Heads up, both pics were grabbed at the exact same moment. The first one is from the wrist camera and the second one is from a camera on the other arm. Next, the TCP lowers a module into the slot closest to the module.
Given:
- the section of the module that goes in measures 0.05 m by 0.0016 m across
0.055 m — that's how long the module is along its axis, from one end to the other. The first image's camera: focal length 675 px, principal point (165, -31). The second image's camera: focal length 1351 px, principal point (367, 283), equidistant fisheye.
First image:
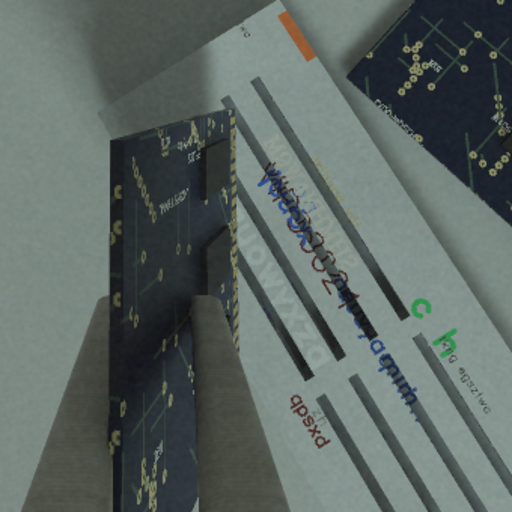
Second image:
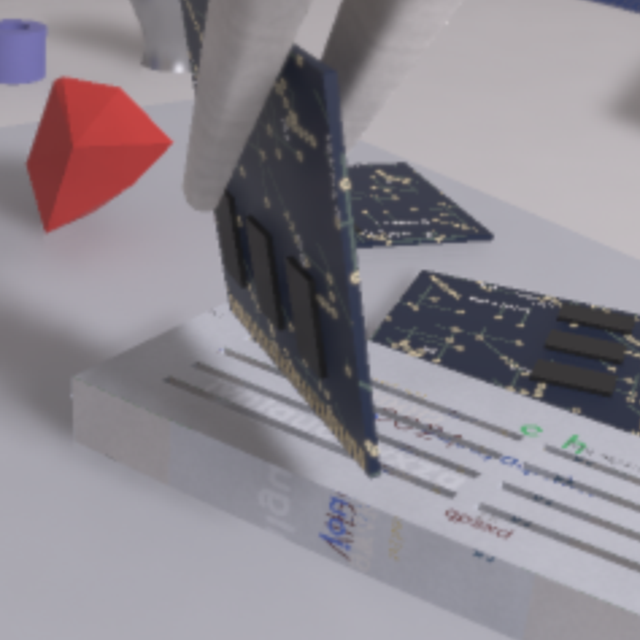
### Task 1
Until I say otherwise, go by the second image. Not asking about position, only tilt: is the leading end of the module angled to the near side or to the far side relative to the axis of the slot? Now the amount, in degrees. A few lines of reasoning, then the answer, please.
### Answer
If it were straight, the module would be seen about 63° from end-on
It's seen about 56° from end-on
Its back end leans 63 - 56 = 7° to the near side, so its leading end points to the far side
Final answer: far side, 7°
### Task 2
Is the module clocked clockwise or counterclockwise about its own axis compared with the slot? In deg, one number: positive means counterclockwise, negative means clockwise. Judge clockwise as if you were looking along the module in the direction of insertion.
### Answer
-32
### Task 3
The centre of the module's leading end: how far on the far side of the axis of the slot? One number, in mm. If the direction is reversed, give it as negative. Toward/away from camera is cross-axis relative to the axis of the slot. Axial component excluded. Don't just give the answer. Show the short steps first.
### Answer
The second image: leading end at (298, 385), slot at (301, 434)
The first image: leading end at (233, 251), slot at (234, 252)
Let g be the gap along the axis, d the offset away from the second image's camera, and s the offset to the right in the second image
s ≈ -1.0 mm
In the second image it looks 6.8 mm out along the axis: 0.87 g + 0.49 d = 6.8
In the first image it looks -0.1 mm out along the axis: 0.22 g - 0.88 d + 0.43 s = -0.1
Solving: g = 7.0 mm, d = 1.4 mm
Final answer: +1.4
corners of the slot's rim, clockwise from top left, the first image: (161, 137), (170, 132), (314, 375), (304, 381)
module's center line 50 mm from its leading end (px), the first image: (132, 370)
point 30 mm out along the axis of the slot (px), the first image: (235, 302)
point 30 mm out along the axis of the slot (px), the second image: (317, 238)
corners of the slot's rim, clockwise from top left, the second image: (162, 380), (170, 376), (457, 492), (450, 498)
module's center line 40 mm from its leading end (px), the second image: (260, 125)
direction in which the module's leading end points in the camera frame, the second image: [0.09, 0.86, 0.50]
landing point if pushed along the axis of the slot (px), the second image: (294, 428)
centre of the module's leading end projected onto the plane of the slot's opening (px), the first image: (233, 242)
